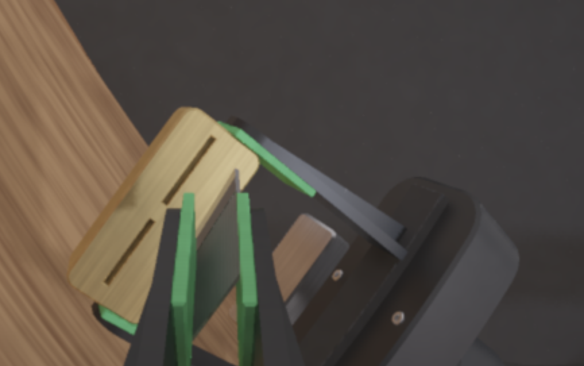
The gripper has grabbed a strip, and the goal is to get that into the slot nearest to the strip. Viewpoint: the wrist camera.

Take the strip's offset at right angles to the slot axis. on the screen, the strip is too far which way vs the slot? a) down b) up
a

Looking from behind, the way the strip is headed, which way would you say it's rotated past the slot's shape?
Counterclockwise.

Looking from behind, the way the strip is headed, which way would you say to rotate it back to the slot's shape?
Clockwise.

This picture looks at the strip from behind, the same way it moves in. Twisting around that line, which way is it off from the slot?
Counterclockwise.

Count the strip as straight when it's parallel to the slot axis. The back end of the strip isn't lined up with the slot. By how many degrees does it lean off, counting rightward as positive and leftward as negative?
-13°

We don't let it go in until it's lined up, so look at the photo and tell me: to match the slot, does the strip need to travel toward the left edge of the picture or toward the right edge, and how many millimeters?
Toward the left edge, 1.7 mm

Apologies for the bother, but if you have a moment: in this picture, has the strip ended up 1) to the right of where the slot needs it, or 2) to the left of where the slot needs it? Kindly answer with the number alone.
1

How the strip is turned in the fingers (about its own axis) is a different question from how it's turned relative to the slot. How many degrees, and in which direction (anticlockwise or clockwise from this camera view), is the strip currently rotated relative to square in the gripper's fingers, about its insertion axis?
28°, clockwise

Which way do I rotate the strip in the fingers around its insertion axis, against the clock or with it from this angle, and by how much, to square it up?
Against the clock, 28°

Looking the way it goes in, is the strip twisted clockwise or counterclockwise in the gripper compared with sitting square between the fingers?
It's twisted clockwise in the gripper.

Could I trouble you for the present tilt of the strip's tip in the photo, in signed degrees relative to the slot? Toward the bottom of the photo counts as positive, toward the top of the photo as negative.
-20°

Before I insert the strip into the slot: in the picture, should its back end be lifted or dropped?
Lifted
